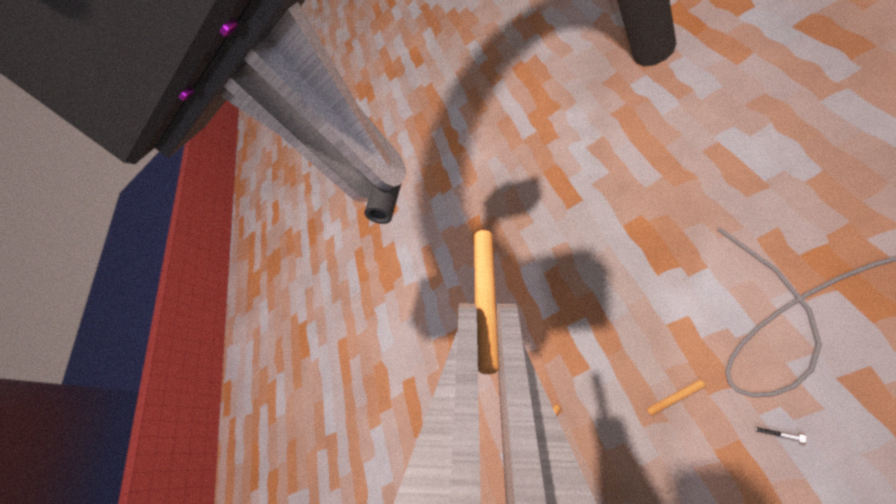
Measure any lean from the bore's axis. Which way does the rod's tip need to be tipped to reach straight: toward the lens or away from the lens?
Toward the lens, by 10°.

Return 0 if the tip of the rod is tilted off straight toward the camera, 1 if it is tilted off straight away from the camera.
1

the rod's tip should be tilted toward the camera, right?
yes

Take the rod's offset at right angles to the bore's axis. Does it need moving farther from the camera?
Yes.

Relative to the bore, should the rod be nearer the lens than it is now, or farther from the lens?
Farther

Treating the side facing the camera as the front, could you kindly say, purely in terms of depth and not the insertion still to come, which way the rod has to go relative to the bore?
Toward the back

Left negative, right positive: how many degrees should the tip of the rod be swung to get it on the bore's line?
6°

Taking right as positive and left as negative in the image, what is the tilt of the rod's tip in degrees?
-6°

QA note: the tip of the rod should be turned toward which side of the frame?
Right

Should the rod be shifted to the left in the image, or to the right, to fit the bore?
It should be shifted to the left.

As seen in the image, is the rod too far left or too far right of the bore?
Too far right

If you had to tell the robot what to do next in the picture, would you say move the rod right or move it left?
I'd say move it left.
